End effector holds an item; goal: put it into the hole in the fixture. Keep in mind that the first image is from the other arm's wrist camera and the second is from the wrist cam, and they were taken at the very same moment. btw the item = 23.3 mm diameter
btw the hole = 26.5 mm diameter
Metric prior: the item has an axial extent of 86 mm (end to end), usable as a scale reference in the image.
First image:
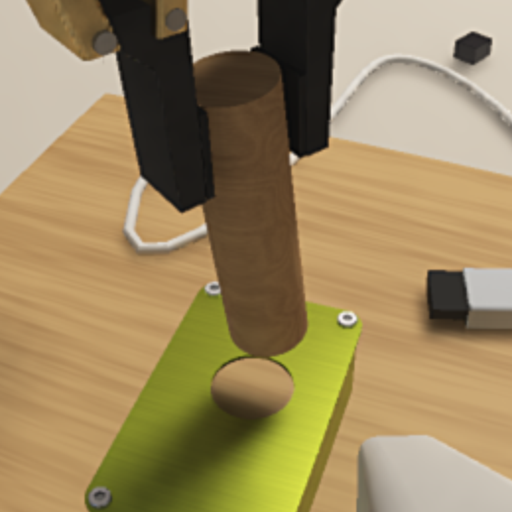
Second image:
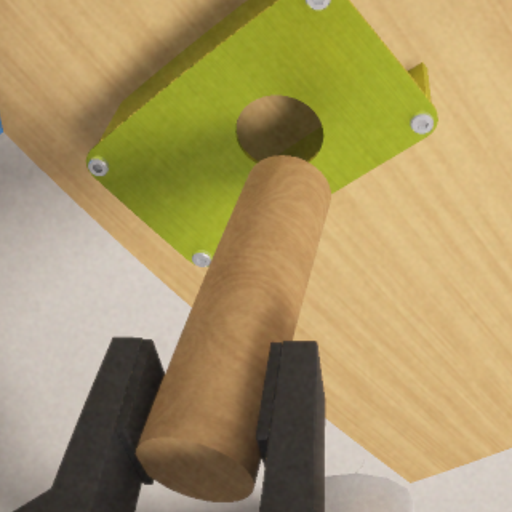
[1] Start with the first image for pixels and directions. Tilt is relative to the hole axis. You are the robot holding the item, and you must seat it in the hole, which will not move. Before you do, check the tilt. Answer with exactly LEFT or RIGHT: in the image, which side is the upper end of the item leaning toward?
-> LEFT

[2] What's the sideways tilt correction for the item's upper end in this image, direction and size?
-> Right, 5°

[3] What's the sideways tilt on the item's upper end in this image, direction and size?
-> Left, 5°

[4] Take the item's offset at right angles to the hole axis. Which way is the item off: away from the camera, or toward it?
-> away

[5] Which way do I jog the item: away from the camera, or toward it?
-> toward

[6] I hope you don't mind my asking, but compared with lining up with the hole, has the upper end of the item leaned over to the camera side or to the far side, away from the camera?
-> Camera side

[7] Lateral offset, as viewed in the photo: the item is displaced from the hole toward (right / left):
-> Right
